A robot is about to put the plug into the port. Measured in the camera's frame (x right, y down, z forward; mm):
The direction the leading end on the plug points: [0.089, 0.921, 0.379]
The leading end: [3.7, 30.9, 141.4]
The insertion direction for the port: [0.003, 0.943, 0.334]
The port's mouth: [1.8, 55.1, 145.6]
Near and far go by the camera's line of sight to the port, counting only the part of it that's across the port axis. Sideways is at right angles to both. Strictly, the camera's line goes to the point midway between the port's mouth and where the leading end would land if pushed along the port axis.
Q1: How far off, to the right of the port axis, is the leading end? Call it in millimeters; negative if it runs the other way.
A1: 2
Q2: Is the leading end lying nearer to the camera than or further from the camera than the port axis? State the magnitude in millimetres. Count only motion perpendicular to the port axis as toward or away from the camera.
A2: further, 4 mm
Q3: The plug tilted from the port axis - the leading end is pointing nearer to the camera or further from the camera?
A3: further
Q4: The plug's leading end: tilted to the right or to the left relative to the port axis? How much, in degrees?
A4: right, 4.9 degrees
